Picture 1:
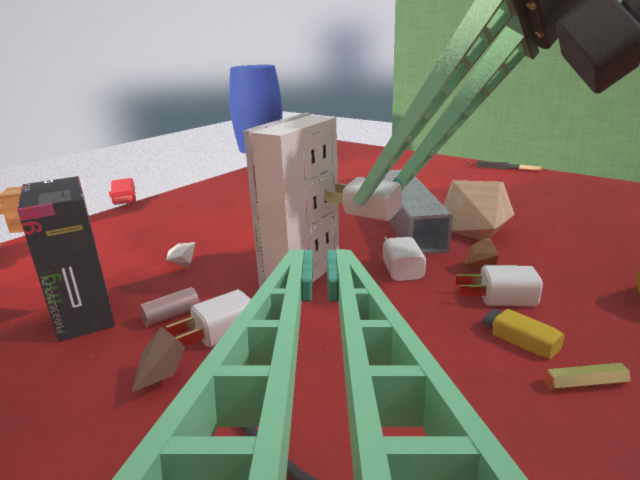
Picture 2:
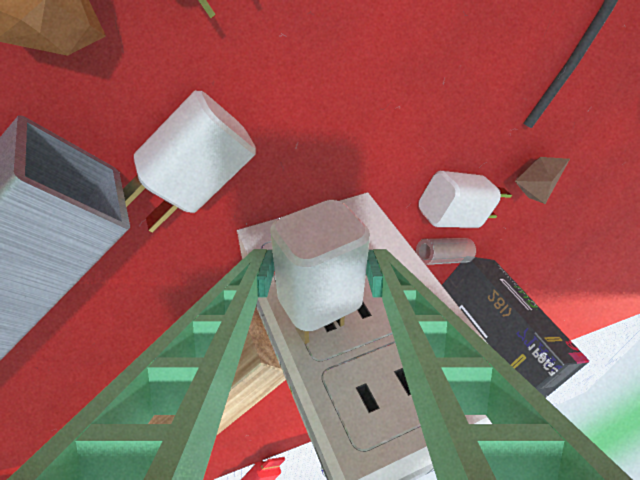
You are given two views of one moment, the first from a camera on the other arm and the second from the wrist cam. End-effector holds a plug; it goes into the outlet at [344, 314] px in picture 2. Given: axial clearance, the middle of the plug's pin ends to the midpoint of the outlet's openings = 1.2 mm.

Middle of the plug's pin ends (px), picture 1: [330, 191]
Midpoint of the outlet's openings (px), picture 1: [320, 199]
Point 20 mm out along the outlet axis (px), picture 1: [348, 204]
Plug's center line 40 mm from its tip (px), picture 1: [388, 201]
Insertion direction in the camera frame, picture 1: [-0.85, -0.19, 0.50]
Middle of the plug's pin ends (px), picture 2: [319, 327]
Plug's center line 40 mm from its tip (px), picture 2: [319, 239]
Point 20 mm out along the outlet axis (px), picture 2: [346, 275]
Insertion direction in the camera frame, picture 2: [0.00, 0.70, 0.71]
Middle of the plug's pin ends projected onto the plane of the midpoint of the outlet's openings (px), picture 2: [319, 329]
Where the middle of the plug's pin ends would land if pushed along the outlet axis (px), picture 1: [328, 191]

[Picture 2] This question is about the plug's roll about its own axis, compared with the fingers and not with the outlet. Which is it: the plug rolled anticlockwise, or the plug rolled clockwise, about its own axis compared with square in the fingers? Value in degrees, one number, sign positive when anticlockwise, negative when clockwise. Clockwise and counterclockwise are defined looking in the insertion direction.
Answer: 30

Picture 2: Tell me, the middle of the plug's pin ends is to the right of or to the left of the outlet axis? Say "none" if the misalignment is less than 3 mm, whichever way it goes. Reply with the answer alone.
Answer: Left

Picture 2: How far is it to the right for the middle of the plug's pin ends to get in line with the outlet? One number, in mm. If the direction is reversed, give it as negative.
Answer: 7.7

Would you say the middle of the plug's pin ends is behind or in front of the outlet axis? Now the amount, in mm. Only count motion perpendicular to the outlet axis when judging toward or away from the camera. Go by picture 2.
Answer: In front, 6.4 mm

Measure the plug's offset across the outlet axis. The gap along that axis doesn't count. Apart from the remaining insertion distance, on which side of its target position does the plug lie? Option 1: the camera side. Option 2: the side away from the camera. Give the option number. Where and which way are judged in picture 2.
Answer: 1

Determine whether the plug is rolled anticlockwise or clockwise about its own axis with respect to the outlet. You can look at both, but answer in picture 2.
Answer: Anticlockwise
